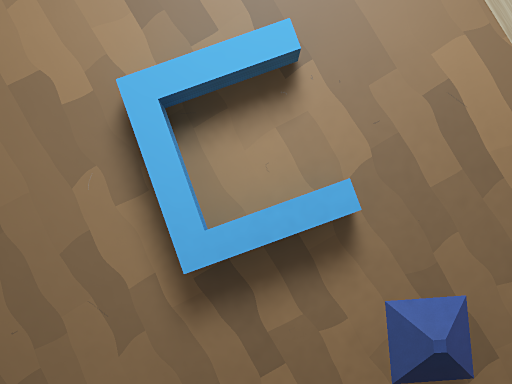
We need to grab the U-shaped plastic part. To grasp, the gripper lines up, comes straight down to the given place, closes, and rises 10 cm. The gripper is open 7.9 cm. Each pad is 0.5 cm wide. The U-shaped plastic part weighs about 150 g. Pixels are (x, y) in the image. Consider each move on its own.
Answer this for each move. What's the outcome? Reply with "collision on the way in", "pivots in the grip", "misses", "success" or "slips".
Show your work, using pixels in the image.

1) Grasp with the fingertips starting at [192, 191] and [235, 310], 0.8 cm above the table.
Way in: a finger hits the U-shaped plastic part at [185, 190].
Answer: collision on the way in

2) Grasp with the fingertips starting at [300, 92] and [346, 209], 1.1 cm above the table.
Way in: a finger hits the U-shaped plastic part at [353, 207].
Answer: collision on the way in

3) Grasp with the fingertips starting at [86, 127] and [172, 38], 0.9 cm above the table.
Way in: clear.
The fingers overlap it by 1.8 cm from their tips.
They meet a corner or a slope.
That's too steep for friction to hold.
Answer: slips
